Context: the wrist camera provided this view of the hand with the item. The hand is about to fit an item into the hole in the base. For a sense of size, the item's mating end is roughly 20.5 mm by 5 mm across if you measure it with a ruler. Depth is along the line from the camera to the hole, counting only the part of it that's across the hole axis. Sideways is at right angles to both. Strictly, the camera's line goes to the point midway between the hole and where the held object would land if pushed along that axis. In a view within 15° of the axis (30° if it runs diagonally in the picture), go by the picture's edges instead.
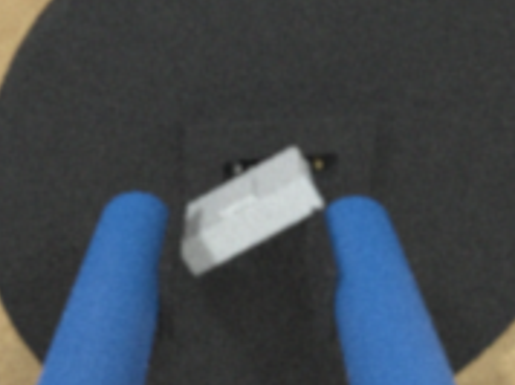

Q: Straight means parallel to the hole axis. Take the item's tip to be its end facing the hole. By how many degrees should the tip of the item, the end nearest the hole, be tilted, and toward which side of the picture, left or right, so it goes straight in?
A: 8° to the left
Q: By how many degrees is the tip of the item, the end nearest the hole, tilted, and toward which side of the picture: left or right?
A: 8° to the right
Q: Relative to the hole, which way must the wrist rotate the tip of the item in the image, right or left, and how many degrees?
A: Left, 8 degrees
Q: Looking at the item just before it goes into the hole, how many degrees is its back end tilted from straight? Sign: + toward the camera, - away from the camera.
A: +13°
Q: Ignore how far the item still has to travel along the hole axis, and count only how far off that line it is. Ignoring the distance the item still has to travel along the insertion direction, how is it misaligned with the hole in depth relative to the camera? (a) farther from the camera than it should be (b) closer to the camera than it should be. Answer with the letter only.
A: b
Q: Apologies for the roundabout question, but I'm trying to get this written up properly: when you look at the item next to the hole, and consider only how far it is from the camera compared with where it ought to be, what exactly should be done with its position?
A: Move it farther from the camera
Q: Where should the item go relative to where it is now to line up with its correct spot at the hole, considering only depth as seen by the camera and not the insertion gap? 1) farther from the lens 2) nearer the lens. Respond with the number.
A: 1
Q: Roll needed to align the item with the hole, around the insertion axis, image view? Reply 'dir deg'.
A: cw 32
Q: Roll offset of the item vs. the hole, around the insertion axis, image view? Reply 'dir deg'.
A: ccw 32
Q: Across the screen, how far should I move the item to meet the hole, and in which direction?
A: 6.4 mm to the right
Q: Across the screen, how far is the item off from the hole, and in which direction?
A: 6.4 mm to the left
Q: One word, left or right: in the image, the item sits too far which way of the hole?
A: left
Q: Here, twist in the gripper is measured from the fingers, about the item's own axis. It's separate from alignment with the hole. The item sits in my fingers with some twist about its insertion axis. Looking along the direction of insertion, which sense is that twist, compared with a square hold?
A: Counterclockwise
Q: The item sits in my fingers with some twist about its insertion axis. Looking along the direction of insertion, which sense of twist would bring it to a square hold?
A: Clockwise
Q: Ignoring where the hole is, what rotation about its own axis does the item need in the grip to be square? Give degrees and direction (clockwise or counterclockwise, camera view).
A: 32° clockwise
